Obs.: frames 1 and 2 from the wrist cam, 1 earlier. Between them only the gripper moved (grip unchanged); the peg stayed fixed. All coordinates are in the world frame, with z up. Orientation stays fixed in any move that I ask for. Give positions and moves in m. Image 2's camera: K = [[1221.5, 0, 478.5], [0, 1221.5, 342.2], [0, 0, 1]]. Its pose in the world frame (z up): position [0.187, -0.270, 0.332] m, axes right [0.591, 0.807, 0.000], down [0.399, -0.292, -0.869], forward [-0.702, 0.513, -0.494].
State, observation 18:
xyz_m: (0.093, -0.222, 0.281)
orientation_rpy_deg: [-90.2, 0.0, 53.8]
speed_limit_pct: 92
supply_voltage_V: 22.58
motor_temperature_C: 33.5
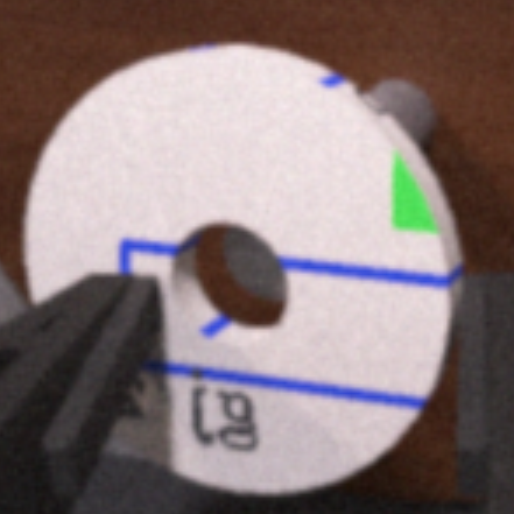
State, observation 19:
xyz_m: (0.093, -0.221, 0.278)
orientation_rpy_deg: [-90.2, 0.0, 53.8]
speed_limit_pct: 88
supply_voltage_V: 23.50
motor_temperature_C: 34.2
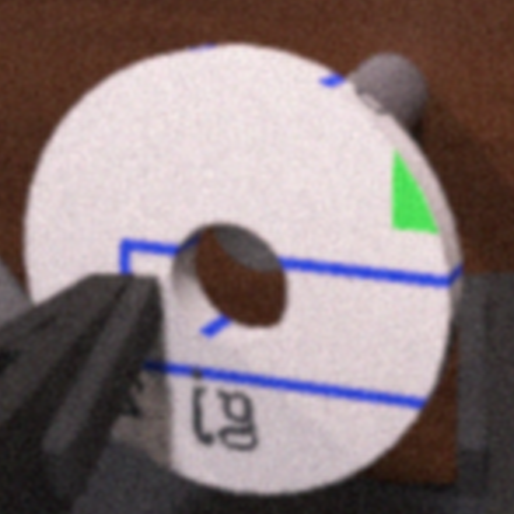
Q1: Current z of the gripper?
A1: 0.278
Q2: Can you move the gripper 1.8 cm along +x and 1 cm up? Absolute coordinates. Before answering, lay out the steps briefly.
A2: Now at (0.093, -0.221, 0.278)
Move by (0.018, 0.000, 0.010)
x: 0.093 + 0.018 = 0.111
y: -0.221 + 0.000 = -0.221
z: 0.278 + 0.010 = 0.288
Answer: (0.111, -0.221, 0.288)
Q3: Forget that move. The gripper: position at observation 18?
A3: (0.093, -0.222, 0.281)
